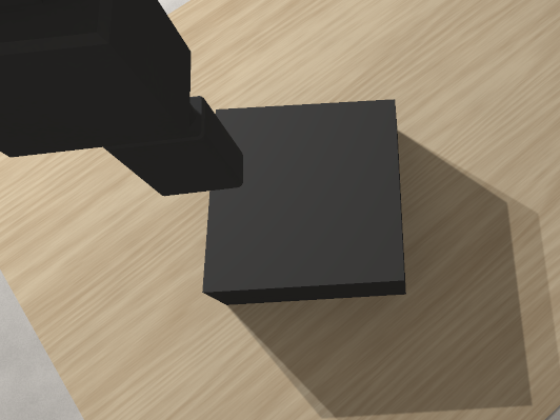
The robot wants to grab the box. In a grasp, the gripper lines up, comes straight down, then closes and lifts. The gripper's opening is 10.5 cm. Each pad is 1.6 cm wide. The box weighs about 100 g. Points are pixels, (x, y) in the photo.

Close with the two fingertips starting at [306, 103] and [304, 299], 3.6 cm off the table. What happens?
It's held firmly, and lifts cleanly.
